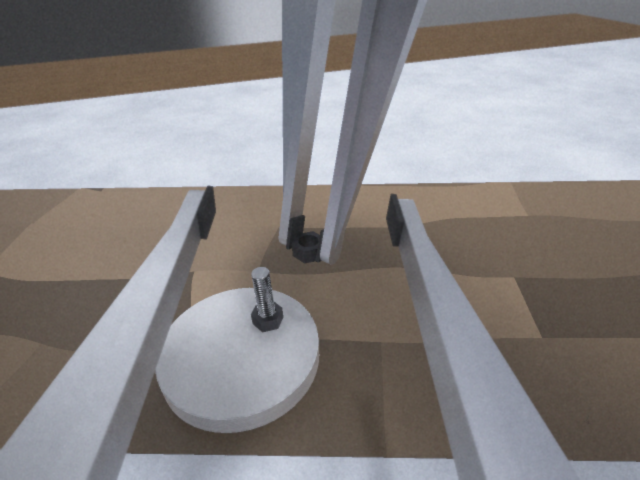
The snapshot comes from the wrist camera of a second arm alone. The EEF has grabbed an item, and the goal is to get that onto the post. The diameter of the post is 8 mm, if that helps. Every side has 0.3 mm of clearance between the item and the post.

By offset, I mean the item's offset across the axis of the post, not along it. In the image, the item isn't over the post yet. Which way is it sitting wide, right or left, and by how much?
Right, 21.9 mm
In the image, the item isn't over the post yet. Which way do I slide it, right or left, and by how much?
Left, 21.9 mm
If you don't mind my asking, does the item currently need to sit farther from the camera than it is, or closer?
closer
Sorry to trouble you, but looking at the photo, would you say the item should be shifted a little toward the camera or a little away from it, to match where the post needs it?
toward
